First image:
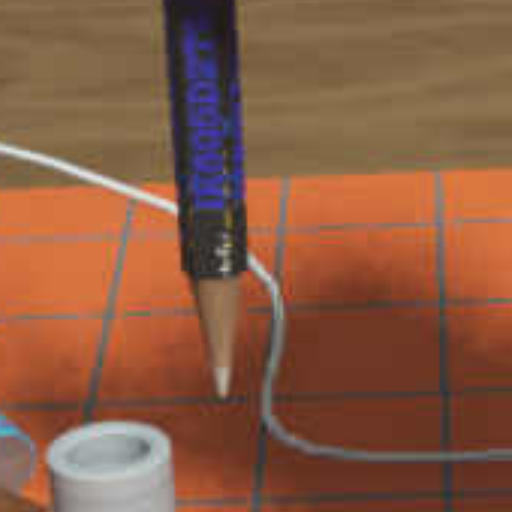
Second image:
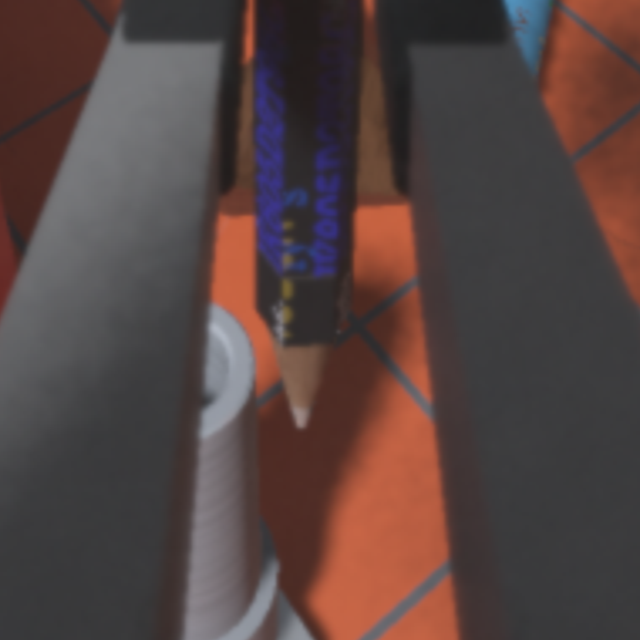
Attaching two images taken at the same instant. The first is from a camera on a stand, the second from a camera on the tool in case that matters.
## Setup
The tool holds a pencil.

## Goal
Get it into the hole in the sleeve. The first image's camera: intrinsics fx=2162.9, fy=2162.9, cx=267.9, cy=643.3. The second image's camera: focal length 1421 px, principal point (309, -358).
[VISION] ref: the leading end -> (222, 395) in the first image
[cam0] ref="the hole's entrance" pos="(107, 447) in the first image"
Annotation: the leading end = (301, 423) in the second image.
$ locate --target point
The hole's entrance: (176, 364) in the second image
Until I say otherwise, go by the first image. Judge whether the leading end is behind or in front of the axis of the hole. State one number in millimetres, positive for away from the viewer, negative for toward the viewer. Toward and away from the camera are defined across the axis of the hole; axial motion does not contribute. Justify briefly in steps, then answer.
The first image: leading end at (222, 395), hole at (107, 447)
The second image: leading end at (301, 423), hole at (176, 364)
Let g be the gap along the axis, d the offset away from the first image's camera, and s the offset to the right in the first image
s ≈ 16.7 mm
In the first image it looks 5.6 mm out along the axis: 0.9 g + 0.44 d - 0.01 s = 5.6
In the second image it looks 12.3 mm across the axis (right is positive): 0.81 d + 0.58 s = 12.3
Solving: g = 4.8 mm, d = 3.2 mm
Final answer: 3.2

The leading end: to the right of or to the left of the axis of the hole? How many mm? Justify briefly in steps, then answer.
Leading end at (222, 395), hole at (107, 447)
Gap along the axis ≈ 5.0 mm
Pushed straight in, it lands at (225, 427)
Its miss has a component of 119.0 px to the right
Scale that way ≈ 7.13 px/mm
Offset = 119.0 / 7.13 = 16.7 mm
Final answer: Right, 16.7 mm

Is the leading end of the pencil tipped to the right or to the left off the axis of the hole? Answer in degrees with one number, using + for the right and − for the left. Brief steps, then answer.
Leading end at (222, 395)
50 mm back along its center line: (201, 39)
If it were straight, that would be at (194, 39)
The difference has a component of 7.3 px to the right
At about 7.81 px/mm, that's 7.3 / 7.81 = 0.9 mm
Its tail end leans asin(0.9 / 50) = 1° that way, so its leading end points to the left
Final answer: -1

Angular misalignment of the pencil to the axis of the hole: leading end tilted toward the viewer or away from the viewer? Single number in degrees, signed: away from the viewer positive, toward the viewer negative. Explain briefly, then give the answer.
If it were straight, the pencil would be seen about 65° from end-on
It's seen about 65° from end-on
Its tail end leans 65 - 65 = 0°
Final answer: 0
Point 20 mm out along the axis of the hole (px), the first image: (92, 314)
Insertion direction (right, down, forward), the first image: [0.06, 0.85, 0.52]
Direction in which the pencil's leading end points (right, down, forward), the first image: [0.04, 0.85, 0.52]
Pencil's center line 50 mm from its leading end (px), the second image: (307, 73)
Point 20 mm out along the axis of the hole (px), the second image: (167, 242)
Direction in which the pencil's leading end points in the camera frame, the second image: [-0.01, 0.87, 0.50]
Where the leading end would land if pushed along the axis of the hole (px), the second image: (301, 452)

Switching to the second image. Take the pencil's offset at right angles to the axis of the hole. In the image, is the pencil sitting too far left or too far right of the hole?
Right
